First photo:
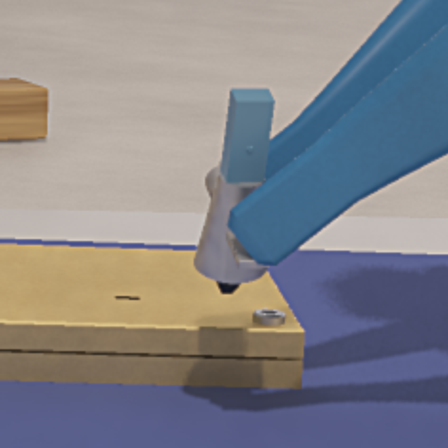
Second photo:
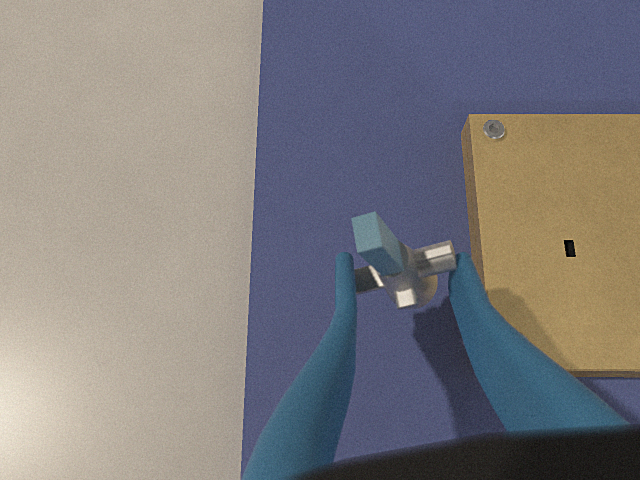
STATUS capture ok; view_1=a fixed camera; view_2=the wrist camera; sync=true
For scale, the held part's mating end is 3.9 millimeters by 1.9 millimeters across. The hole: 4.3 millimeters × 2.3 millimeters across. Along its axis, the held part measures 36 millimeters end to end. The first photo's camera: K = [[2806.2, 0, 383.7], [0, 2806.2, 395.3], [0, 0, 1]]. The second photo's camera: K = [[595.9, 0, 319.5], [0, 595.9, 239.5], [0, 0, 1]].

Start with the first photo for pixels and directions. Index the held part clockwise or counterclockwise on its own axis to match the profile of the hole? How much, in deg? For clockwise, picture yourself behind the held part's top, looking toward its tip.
Clockwise, 9°

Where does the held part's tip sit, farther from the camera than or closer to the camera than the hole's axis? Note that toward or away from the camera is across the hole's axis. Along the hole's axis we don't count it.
Closer

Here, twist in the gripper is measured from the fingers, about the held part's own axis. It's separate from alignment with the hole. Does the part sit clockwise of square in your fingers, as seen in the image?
No

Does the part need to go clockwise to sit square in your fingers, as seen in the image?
Yes

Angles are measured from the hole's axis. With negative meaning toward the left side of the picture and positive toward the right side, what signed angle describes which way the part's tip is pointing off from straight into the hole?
-3°

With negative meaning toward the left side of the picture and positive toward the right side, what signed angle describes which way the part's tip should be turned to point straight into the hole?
+3°

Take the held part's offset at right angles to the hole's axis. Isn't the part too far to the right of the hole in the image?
Yes

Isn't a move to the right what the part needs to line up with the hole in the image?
No

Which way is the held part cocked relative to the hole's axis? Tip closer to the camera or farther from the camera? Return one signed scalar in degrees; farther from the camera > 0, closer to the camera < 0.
21

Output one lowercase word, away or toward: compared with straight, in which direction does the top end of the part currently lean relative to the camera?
toward

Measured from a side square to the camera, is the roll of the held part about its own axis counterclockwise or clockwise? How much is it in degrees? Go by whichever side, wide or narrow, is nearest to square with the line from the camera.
Can't tell exactly from this view: somewhere between 6° counterclockwise and 43° counterclockwise. A closer look or another angle would help.
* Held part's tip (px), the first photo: (226, 293)
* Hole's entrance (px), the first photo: (127, 297)
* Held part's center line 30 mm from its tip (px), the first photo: (247, 131)
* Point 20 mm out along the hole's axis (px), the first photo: (133, 184)
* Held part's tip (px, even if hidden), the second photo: (416, 287)
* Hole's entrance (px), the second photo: (569, 248)
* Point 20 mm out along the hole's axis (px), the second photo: (607, 215)
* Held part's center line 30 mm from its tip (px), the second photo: (377, 244)
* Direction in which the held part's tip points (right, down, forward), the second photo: [0.36, 0.31, 0.88]
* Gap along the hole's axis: 9.8 mm
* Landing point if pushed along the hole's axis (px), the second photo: (410, 299)
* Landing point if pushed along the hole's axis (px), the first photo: (222, 352)

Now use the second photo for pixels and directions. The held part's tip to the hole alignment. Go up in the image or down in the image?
Up

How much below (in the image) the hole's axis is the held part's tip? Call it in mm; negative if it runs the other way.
12.1
